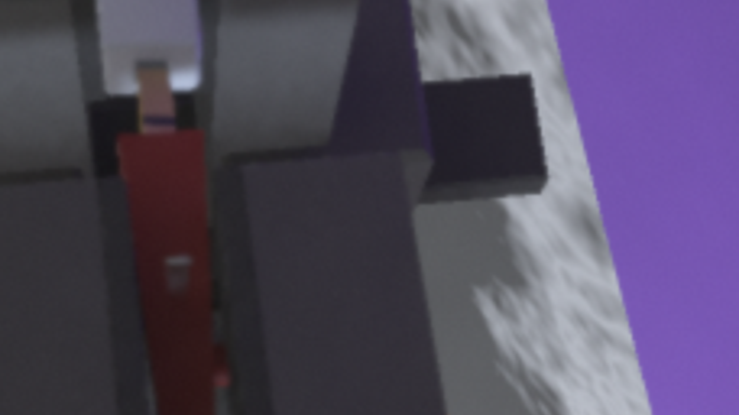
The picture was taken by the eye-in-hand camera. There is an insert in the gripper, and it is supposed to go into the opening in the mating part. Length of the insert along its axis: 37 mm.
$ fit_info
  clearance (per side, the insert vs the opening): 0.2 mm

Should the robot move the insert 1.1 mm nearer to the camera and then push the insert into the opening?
No. That move goes the wrong way. Move the insert 1.1 mm further from the camera. Then guide it straight in.
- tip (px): (153, 79)
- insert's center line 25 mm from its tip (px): (182, 376)
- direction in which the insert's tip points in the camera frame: [-0.10, -0.96, 0.25]
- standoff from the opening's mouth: 1.2 mm
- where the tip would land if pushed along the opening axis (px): (152, 65)
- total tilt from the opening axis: 2°
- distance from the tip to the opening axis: 1.1 mm
